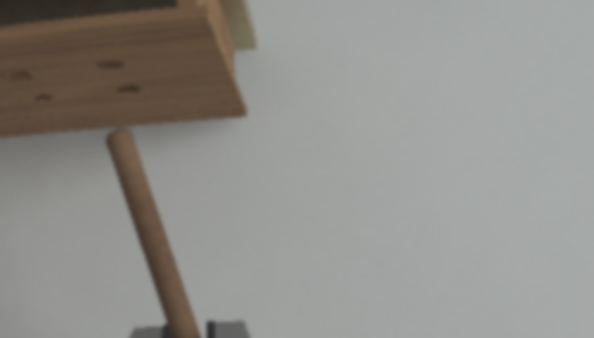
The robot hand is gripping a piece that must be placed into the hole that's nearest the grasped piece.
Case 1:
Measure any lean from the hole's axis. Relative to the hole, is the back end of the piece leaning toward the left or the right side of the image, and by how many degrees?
Toward the right side, 16 degrees
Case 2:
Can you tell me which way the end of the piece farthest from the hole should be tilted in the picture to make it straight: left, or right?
Left
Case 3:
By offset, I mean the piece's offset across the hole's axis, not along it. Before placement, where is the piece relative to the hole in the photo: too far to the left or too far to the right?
It's too far to the right.
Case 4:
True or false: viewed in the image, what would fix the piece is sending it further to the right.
False
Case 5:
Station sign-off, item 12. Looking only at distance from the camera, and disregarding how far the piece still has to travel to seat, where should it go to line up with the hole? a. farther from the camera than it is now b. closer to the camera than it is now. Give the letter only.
b
